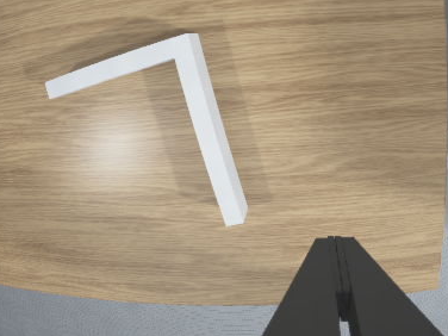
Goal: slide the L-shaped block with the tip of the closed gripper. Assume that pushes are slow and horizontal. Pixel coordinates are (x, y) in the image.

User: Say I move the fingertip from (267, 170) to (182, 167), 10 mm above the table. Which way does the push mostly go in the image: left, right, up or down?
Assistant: left

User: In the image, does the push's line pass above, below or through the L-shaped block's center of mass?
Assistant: Below it

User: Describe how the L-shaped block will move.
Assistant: It slides, and turns clockwise by about 25° (seen from above).
